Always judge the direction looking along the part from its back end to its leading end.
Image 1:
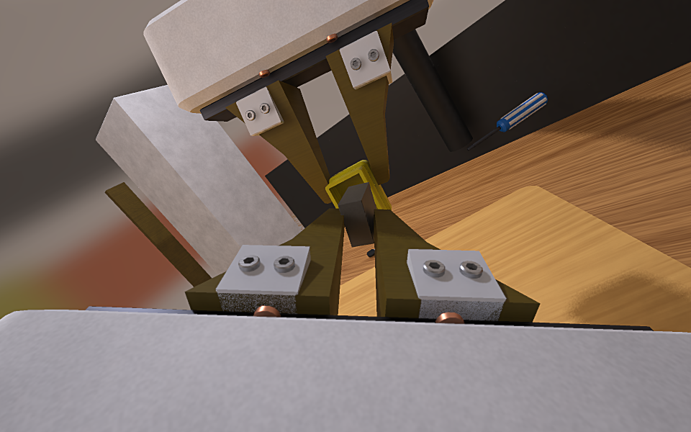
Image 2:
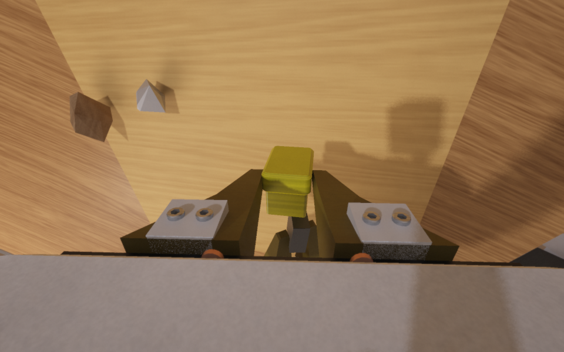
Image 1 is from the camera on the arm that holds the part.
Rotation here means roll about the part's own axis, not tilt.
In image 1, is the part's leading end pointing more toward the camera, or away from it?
away
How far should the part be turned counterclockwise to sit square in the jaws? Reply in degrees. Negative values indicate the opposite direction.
-17
